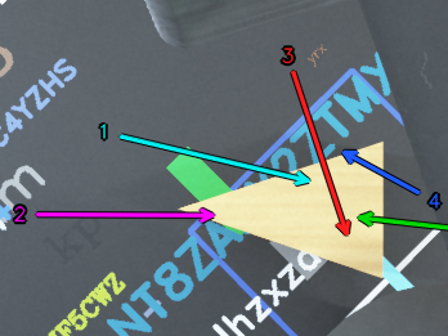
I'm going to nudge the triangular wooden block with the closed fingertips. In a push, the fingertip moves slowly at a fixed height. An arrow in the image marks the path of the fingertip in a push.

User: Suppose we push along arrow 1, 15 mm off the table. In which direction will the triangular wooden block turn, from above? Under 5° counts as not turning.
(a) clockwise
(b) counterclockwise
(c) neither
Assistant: c
